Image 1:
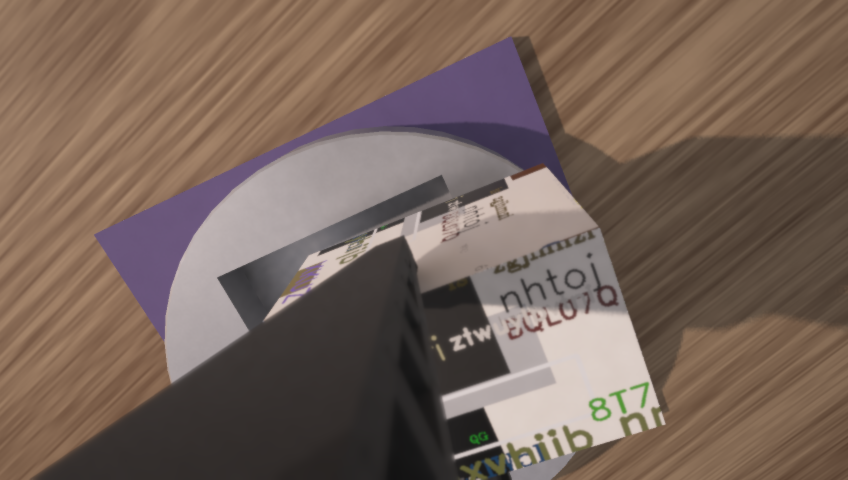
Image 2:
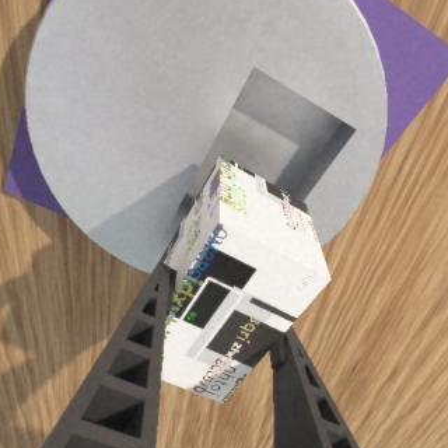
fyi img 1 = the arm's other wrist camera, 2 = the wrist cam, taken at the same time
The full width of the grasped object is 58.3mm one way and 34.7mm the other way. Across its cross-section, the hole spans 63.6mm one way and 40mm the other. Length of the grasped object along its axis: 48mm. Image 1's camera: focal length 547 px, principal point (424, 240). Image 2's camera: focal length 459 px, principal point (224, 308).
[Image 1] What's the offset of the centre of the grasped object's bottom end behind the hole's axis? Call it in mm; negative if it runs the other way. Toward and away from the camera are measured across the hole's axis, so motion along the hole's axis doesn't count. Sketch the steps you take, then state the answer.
Image 1: leading end at (449, 275), hole at (362, 293)
Image 2: leading end at (222, 244), hole at (256, 179)
Let g be the gap along the axis, d the offset away from image 1's camera, and s the offset to the right in image 1
s ≈ 21.9 mm
In image 1 it looks -8.1 mm out along the axis: 0.38 g + 0.91 d - 0.18 s = -8.1
In image 2 it looks 22.7 mm out along the axis: 0.45 g - 0.76 d + 0.47 s = 22.7
Solving: g = 11.6 mm, d = -9.4 mm
Answer: -9.4
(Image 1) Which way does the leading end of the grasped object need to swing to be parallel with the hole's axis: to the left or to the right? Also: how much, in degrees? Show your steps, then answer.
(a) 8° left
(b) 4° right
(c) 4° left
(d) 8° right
Leading end at (449, 275)
30 mm back along its center line: (450, 337)
If it were straight, that would be at (462, 330)
The difference has a component of 12.0 px to the left
At about 5.36 px/mm, that's 12.0 / 5.36 = 2.2 mm
Its rear end leans asin(2.2 / 30) = 4° that way, so its leading end points to the right
Answer: c
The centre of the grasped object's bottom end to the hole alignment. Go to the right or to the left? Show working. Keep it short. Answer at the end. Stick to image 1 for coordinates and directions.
Leading end at (449, 275), hole at (362, 293)
Gap along the axis ≈ 12.0 mm
Pushed straight in, it lands at (446, 260)
Its miss has a component of 83.8 px to the right
Scale that way ≈ 3.83 px/mm
Offset = 83.8 / 3.83 = 21.9 mm
Answer: Left
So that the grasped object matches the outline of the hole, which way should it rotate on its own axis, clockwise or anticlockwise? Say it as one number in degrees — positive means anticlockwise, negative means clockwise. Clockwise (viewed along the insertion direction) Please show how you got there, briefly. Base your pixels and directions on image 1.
Across its leading end, its midline runs from (340, 316) to (567, 232)
Matched to the hole, that would run from (341, 319) to (566, 228)
So it's rolled about 2° clockwise
Answer: +2
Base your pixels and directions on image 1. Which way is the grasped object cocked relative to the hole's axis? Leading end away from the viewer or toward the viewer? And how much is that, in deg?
3° toward
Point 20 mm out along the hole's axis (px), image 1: (355, 326)
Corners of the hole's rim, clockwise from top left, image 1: (216, 277), (441, 174), (502, 309), (291, 400)
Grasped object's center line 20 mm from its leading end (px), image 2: (222, 273)
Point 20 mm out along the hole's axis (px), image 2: (257, 207)
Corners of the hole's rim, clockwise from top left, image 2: (253, 66), (356, 129), (258, 262), (170, 221)
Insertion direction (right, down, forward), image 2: [0.03, -0.67, 0.74]
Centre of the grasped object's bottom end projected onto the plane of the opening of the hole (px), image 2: (223, 227)
